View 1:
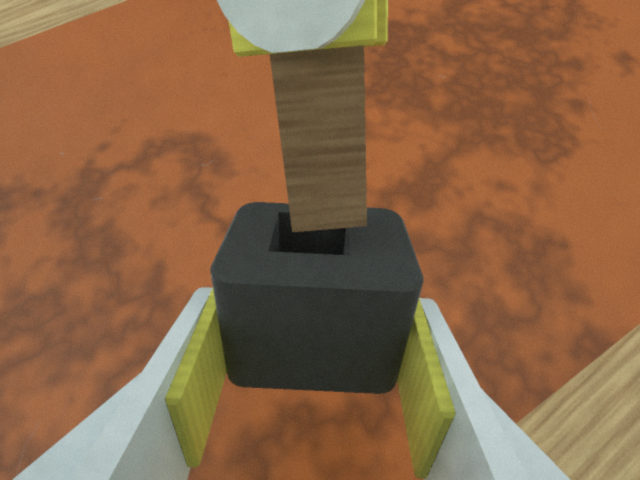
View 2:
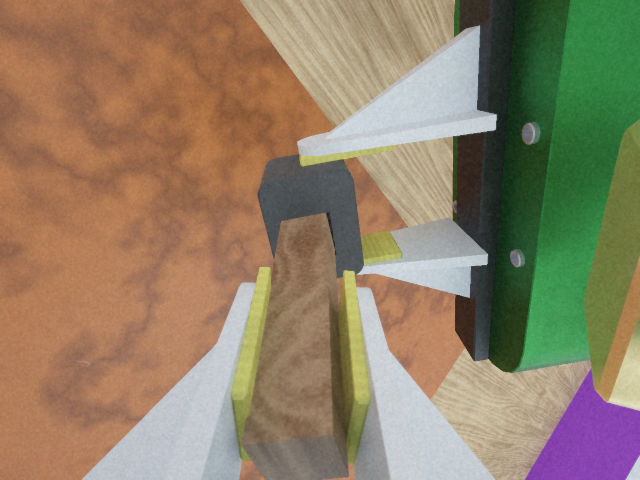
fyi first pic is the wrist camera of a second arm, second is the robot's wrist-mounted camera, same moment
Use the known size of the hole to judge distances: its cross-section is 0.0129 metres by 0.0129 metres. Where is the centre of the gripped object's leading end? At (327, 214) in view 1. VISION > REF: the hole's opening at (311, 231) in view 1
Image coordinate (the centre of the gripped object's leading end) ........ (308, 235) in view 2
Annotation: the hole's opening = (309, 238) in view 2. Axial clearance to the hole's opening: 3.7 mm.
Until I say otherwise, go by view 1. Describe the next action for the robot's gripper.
Swing the gripped object's tail end 7° right and 5° toward the camera, pivoting on its leading end. Turn it 3° clockwise, as seen from its tail end. Shift the gripped object 2.6 mm left. Then push it straight in.
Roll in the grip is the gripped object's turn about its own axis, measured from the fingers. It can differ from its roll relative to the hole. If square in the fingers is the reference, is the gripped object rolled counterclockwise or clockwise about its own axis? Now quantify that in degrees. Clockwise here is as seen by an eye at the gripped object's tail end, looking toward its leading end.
Counterclockwise, 16°
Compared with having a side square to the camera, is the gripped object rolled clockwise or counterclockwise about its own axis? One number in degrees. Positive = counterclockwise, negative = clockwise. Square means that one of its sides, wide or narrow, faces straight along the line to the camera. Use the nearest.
1
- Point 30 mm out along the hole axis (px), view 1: (318, 27)
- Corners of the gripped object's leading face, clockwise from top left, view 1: (294, 204), (357, 198), (367, 226), (292, 232)
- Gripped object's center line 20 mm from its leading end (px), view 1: (318, 82)
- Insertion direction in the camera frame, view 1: [-0.04, 0.84, 0.54]
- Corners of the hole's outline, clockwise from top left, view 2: (280, 220), (329, 212), (336, 255), (290, 263)
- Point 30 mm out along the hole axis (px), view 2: (315, 307)
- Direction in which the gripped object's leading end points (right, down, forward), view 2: [0.00, -0.56, 0.83]
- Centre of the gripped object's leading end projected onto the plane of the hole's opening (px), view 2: (308, 229)
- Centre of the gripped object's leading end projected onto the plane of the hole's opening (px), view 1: (326, 233)
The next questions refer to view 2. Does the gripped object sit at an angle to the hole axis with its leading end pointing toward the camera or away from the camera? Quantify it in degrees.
Toward, 8°
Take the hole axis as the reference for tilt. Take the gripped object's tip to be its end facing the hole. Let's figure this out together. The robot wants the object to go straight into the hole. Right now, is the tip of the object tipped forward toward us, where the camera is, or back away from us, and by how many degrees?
Forward toward us, 8 degrees.
